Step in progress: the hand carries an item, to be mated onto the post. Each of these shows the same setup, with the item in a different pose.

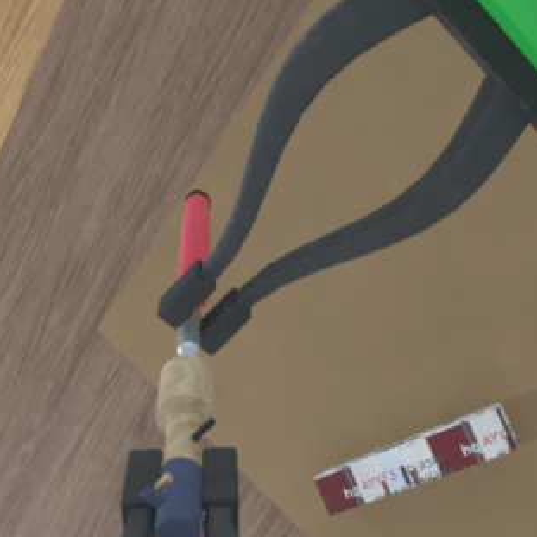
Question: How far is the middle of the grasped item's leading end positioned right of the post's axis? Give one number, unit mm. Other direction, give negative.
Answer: 0.0
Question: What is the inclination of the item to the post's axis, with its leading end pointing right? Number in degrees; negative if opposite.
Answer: 0
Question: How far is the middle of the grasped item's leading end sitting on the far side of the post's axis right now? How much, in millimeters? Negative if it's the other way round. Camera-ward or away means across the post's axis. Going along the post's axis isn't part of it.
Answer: 0.0
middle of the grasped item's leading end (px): (187, 376)
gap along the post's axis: 10.9 mm

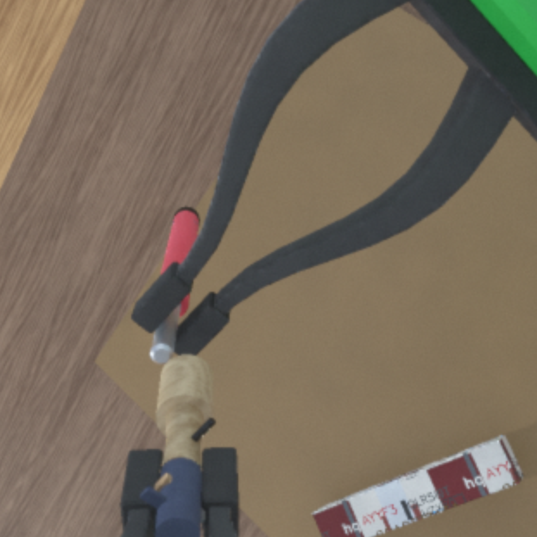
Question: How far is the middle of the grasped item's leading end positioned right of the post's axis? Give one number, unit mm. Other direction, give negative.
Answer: 6.3
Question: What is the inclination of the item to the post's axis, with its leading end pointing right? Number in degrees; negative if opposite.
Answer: -2
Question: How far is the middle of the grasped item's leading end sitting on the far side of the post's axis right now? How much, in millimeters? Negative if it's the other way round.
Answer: 2.5
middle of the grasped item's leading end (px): (187, 376)
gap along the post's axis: 3.4 mm

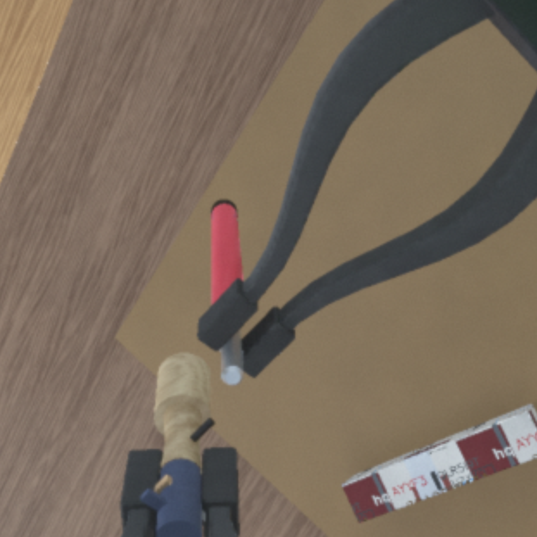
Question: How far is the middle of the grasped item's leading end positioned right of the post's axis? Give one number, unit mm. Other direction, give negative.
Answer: -10.8
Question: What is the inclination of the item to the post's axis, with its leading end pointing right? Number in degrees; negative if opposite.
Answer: -1
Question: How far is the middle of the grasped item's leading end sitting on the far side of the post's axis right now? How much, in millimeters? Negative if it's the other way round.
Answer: -1.3
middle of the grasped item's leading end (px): (184, 375)
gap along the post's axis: 1.0 mm

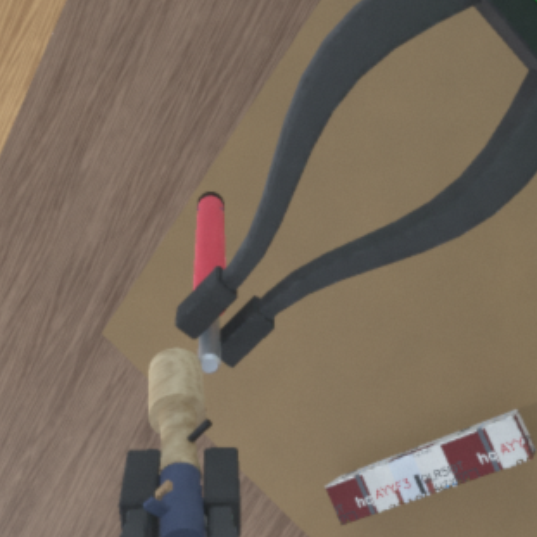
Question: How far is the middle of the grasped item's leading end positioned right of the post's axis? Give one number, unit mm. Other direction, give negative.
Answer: -7.4
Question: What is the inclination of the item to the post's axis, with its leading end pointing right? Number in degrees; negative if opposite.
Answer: -4
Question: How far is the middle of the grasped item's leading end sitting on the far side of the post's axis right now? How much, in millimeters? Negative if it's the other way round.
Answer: 0.9
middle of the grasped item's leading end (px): (175, 369)
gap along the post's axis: 0.7 mm

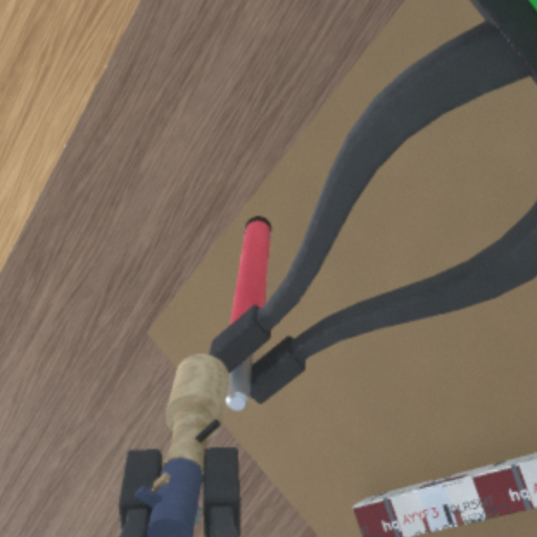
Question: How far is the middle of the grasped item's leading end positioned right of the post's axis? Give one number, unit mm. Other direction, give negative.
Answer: -8.6
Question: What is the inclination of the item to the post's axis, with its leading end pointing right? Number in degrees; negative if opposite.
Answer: 0
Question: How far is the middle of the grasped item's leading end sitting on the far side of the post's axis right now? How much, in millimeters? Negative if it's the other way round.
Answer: -5.9
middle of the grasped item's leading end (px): (202, 376)
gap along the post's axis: 0.1 mm

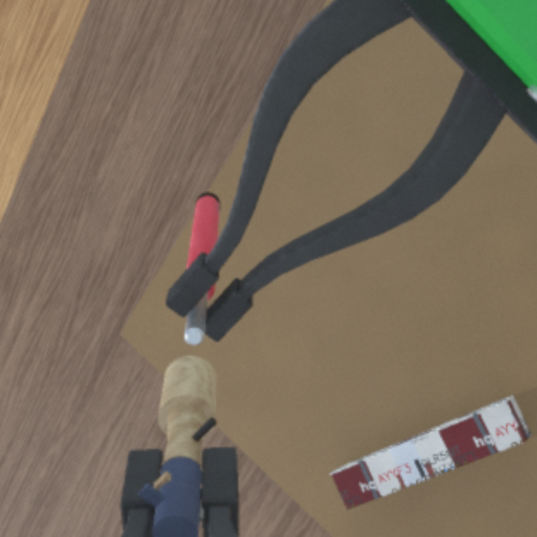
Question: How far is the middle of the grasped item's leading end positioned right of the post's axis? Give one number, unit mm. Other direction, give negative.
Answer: 0.2
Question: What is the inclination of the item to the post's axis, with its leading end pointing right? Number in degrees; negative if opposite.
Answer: 0
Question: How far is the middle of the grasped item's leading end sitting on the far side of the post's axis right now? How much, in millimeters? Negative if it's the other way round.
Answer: -2.6
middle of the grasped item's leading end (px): (191, 378)
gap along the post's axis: 24.3 mm
